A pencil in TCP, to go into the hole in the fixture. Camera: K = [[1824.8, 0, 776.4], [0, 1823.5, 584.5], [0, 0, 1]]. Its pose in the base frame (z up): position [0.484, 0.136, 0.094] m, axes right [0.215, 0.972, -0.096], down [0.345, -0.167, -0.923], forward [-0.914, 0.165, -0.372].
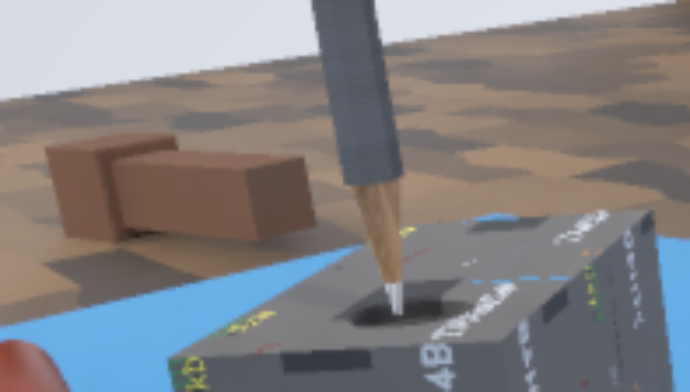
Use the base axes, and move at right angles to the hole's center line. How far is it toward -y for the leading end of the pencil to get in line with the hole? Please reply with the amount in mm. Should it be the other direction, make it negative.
-1.8

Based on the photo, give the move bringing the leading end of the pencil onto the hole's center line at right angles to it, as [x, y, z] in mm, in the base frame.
[-1.4, 1.8, 0.0]

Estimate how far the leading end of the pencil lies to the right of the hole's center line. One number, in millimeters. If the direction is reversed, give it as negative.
-1.8

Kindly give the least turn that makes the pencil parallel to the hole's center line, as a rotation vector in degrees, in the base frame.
[0, 0, 0]

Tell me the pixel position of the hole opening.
(412, 311)

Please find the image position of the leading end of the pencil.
(398, 314)

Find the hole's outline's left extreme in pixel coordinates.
(351, 319)

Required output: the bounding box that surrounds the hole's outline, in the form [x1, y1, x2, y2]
[351, 296, 473, 326]

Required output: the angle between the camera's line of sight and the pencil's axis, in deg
78°

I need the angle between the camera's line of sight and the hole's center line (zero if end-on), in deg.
78°

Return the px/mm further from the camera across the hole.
1.7

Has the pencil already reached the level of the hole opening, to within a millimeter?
Yes

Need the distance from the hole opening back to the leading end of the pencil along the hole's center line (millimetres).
0.2 mm

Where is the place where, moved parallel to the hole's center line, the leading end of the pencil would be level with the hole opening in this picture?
(398, 315)
